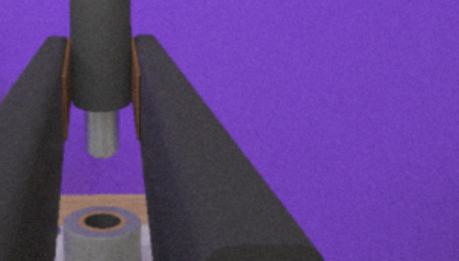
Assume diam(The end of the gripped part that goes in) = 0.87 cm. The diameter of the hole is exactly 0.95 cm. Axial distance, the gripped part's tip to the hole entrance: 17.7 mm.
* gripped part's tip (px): [102, 152]
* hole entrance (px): [102, 221]
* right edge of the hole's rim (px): [120, 221]
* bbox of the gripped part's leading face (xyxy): [90, 147, 114, 158]
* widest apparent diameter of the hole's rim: 37 px
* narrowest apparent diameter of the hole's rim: 16 px
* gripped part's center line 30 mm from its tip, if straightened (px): [102, 34]
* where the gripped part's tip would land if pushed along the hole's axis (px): [102, 221]

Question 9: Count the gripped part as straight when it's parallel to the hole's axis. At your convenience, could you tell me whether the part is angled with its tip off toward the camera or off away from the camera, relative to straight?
Away

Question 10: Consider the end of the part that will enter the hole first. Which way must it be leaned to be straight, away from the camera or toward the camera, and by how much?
Toward the camera, 8°

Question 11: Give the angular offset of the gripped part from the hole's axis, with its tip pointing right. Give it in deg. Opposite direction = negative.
1
